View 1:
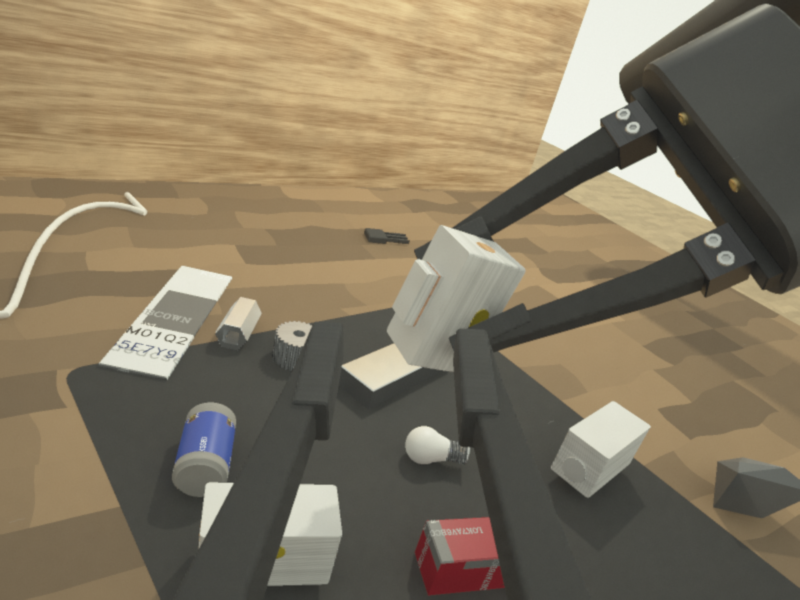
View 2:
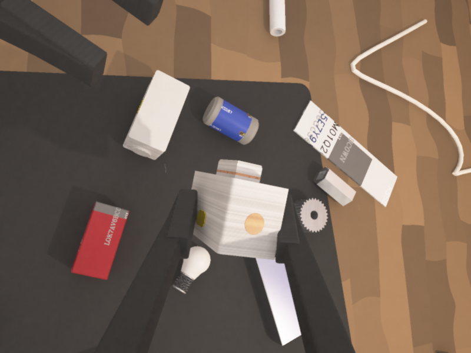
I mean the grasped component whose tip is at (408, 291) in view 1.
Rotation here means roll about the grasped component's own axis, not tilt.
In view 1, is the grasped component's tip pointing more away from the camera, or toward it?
toward
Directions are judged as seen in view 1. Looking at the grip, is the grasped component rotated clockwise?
no
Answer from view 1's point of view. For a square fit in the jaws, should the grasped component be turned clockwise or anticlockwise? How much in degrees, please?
23.2 degrees clockwise
